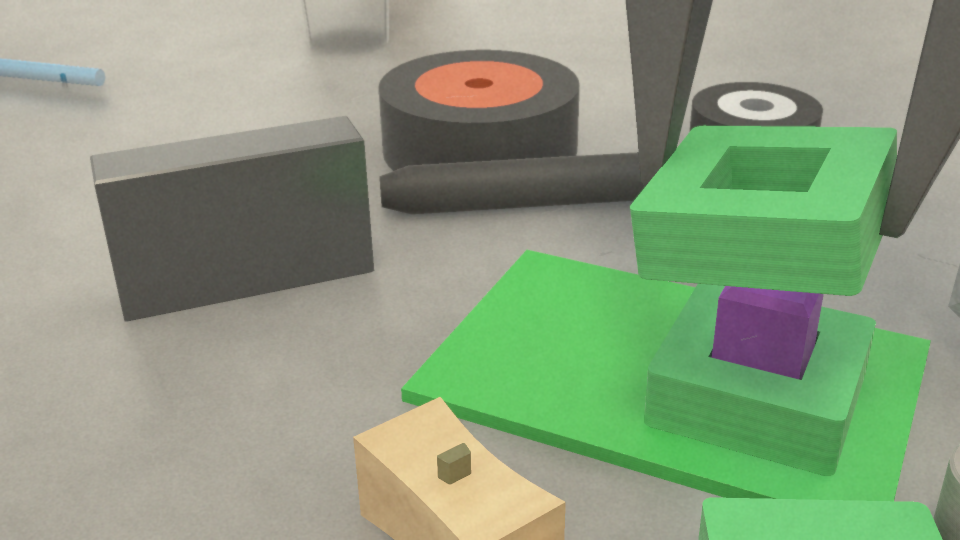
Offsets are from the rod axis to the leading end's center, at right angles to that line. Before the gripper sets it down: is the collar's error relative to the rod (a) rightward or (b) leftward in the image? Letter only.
b

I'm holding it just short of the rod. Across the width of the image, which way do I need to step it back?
To the right.

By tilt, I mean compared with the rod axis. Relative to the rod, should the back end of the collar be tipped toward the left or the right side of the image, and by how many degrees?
Toward the right side, 10 degrees

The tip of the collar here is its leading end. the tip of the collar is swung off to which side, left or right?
right

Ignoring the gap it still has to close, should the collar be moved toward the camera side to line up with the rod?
No
